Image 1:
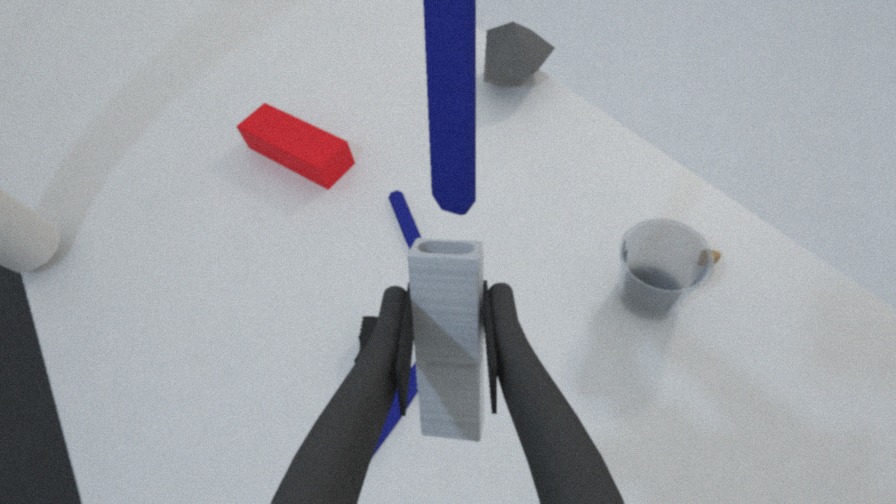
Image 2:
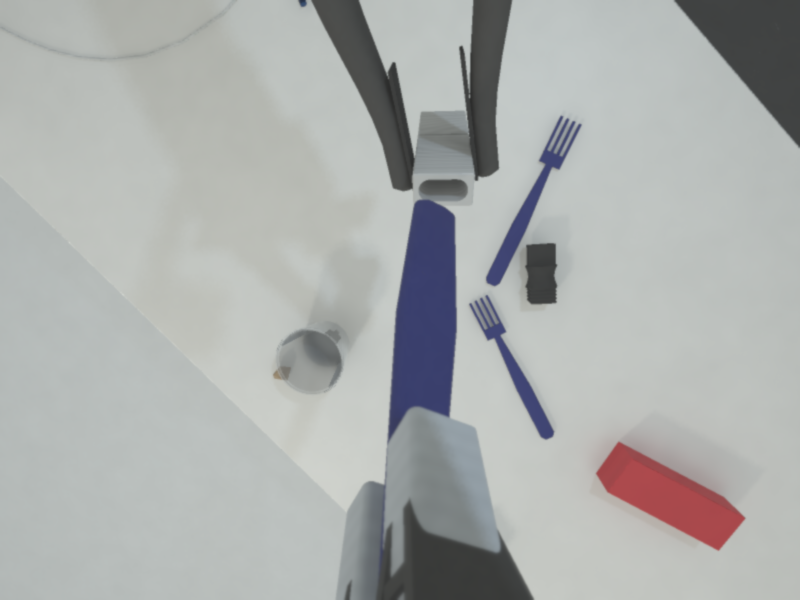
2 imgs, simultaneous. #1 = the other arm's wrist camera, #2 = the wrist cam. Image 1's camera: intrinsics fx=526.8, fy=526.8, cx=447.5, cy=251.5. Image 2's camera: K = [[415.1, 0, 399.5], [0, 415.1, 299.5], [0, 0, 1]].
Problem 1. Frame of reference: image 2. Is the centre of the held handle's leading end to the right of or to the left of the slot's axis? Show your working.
Leading end at (434, 207), slot at (443, 190)
Gap along the axis ≈ 11.2 mm
Pushed straight in, it lands at (435, 191)
Its miss has a component of 7.8 px left
Scale that way ≈ 3.05 px/mm
Offset = 7.8 / 3.05 = 2.6 mm
Final answer: left
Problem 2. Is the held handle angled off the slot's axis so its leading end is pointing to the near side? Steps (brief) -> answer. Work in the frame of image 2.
If it were straight, the held handle would be seen about 28° from end-on
It's seen about 25° from end-on
Its rear end leans 28 - 25 = 3° to the near side, so its leading end points to the far side
Final answer: no
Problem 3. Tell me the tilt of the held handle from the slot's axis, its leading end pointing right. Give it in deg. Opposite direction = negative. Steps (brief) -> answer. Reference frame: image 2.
Leading end at (434, 207)
50 mm back along its center line: (427, 307)
If it were straight, that would be at (432, 316)
The difference has a component of 4.6 px left
At about 4.63 px/mm, that's 4.6 / 4.63 = 1.0 mm
Its rear end leans asin(1.0 / 50) = 1° that way, so its leading end points right
Final answer: 1
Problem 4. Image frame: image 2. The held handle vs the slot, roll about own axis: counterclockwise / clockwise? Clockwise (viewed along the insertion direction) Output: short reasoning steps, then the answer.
Across its leading end, its midline runs from (423, 201) to (446, 212)
Matched to the slot, that would run from (421, 207) to (447, 207)
So it's rolled about 26° clockwise
Final answer: clockwise
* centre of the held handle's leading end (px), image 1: (453, 210)
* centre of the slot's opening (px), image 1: (445, 247)
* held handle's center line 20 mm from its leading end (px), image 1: (452, 138)
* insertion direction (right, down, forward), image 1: [0.04, 0.90, 0.44]
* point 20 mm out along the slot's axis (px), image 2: (443, 221)
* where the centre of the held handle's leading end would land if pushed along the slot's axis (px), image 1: (454, 247)
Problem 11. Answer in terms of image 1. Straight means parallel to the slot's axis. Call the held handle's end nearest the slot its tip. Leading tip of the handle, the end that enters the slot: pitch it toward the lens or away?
Toward the lens
